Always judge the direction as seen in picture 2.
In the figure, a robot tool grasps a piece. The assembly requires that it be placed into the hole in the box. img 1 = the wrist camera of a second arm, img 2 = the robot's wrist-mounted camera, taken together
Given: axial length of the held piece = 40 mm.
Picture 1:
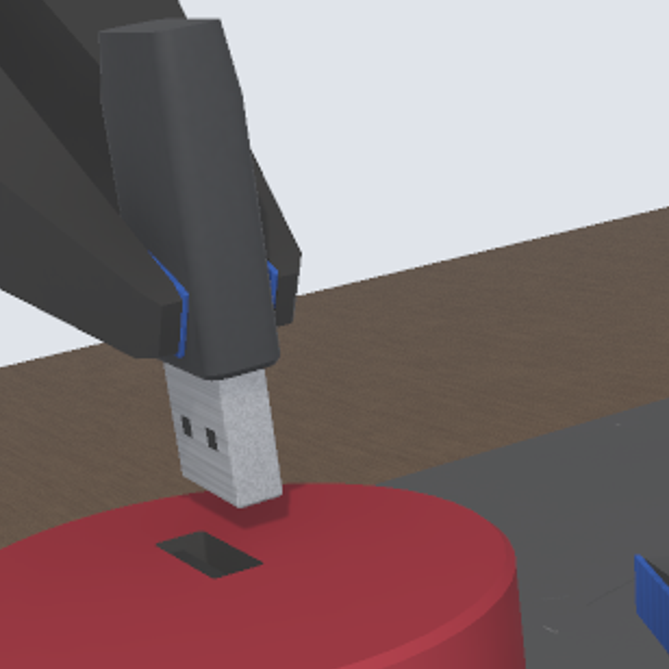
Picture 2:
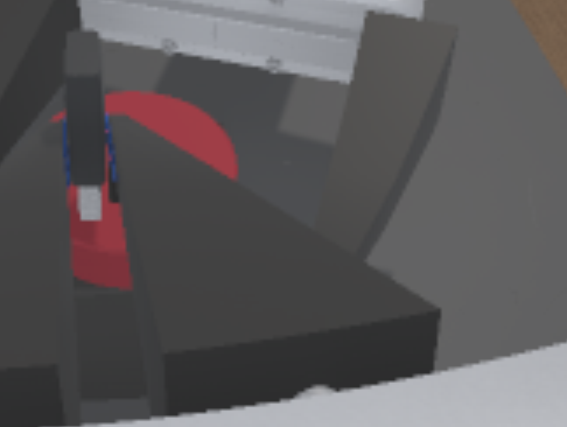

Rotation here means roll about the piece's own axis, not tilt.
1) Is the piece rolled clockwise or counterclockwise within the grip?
clockwise

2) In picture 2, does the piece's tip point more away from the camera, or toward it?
away
